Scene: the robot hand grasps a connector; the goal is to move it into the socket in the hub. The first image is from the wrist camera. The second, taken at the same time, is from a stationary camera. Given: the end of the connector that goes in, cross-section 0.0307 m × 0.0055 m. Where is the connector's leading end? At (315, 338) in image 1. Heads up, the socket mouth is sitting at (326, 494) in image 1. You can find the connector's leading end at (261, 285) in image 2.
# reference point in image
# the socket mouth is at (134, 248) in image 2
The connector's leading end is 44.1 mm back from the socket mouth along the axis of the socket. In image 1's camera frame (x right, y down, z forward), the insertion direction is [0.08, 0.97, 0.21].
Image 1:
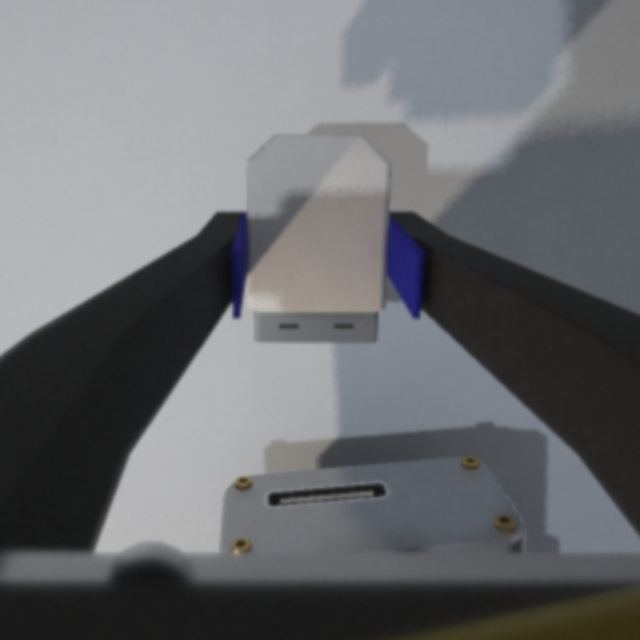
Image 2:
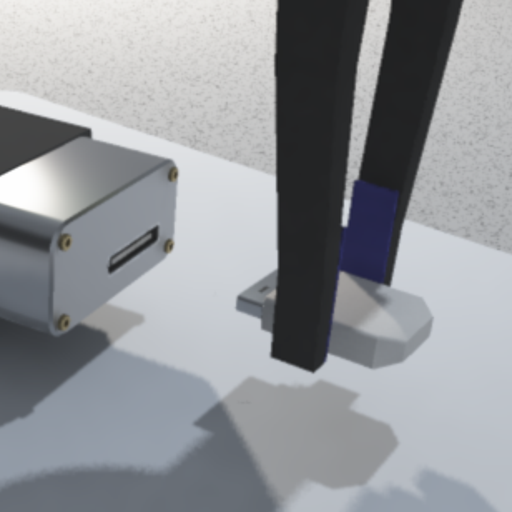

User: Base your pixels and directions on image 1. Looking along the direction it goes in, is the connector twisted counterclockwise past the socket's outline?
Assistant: No.

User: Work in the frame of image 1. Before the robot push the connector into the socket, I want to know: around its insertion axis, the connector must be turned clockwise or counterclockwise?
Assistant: Counterclockwise
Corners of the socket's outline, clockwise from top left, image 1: (267, 492), (383, 482), (387, 496), (267, 507)
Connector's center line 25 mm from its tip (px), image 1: (316, 241)
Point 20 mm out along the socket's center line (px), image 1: (321, 425)
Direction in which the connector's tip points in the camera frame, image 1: [0.00, 0.98, 0.21]
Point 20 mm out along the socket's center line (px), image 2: (190, 265)
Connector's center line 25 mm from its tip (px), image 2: (336, 311)
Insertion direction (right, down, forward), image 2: [-0.88, -0.27, 0.38]
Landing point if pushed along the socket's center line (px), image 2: (134, 248)
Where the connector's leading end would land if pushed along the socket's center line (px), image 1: (326, 495)
